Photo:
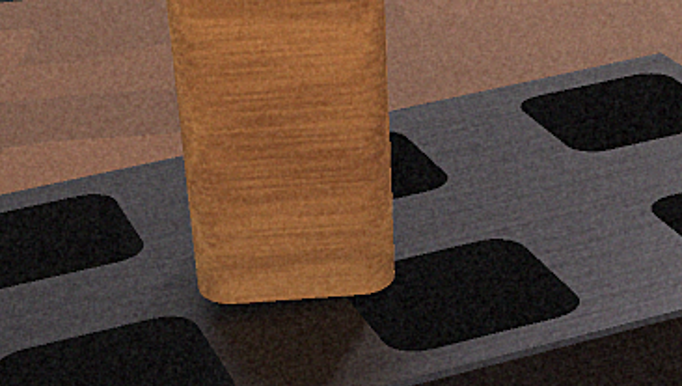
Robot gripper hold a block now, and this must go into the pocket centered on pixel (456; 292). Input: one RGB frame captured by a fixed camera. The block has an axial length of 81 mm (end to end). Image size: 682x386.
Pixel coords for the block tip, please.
[293, 245]

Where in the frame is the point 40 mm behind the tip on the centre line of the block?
[278, 32]

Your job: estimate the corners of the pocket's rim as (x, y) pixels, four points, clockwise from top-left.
[328, 276], [510, 233], [592, 309], [396, 358]

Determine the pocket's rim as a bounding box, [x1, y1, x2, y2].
[328, 233, 592, 358]

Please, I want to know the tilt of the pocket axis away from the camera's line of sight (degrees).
64°

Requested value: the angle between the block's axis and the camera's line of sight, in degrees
57°

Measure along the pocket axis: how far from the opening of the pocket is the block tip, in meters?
0.003 m

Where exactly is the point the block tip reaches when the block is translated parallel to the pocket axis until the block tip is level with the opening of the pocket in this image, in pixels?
[296, 262]

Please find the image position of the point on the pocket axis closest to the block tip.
[455, 274]

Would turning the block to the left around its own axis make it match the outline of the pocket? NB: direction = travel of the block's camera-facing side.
No

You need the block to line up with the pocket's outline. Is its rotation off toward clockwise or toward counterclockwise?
It's off toward clockwise.

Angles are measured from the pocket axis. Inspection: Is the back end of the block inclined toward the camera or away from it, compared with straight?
The back end is inclined 9° toward the camera.

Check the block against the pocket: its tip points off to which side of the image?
Left

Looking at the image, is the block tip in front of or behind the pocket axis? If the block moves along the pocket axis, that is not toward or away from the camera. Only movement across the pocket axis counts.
Behind

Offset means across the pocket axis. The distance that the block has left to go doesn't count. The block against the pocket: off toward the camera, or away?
away
